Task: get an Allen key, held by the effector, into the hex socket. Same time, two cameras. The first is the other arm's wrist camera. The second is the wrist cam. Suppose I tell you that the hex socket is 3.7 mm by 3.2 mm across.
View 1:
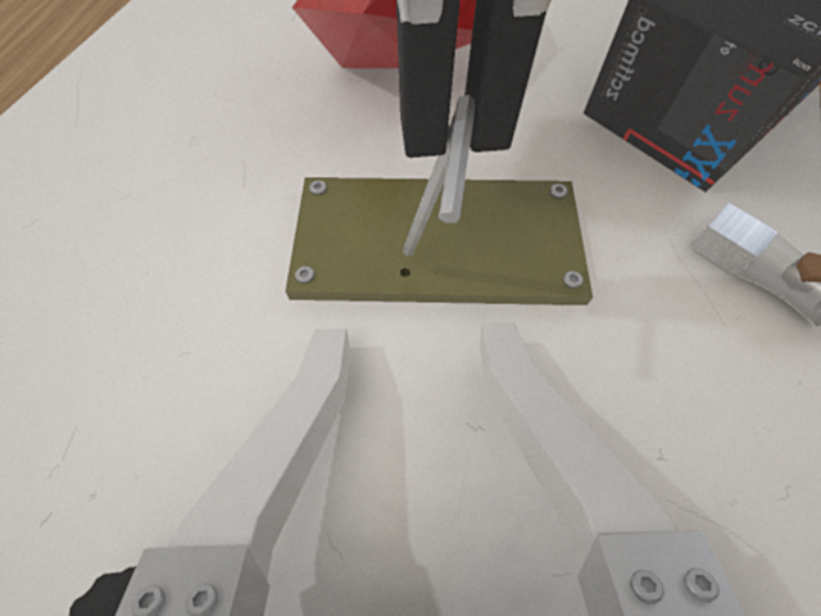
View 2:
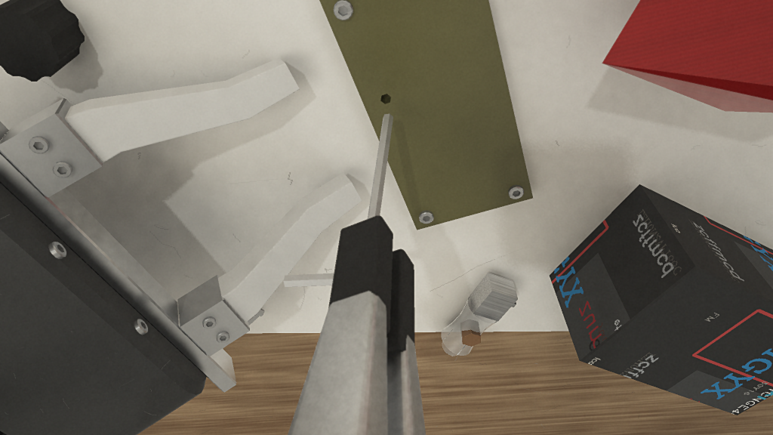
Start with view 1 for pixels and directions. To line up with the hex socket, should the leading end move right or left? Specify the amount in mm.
Left, 1.0 mm
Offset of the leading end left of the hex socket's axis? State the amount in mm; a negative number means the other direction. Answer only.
-1.0
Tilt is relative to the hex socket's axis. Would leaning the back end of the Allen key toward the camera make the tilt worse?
Yes
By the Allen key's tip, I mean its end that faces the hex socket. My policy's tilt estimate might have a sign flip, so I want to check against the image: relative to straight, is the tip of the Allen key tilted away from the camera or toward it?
The tip is tilted away from the camera.
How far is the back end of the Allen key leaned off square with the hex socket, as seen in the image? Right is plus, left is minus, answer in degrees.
10°
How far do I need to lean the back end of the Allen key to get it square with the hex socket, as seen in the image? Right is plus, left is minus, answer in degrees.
-10°
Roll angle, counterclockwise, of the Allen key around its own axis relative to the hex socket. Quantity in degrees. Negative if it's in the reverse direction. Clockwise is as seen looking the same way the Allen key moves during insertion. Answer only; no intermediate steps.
-7
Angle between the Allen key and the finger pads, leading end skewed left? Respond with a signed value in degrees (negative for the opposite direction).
9
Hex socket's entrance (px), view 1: (405, 272)
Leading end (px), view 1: (408, 251)
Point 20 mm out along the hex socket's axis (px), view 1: (404, 233)
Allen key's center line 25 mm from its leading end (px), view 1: (425, 207)
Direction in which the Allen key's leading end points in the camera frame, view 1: [-0.17, 0.28, 0.94]
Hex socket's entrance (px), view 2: (385, 98)
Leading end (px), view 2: (388, 117)
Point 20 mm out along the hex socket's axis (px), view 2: (386, 129)
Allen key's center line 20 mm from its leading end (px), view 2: (381, 164)
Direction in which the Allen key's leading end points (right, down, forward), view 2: [0.10, -0.78, 0.62]
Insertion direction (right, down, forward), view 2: [0.00, -0.62, 0.78]
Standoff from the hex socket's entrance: 10.9 mm
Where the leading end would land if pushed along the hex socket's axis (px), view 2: (388, 101)
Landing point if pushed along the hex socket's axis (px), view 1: (408, 271)
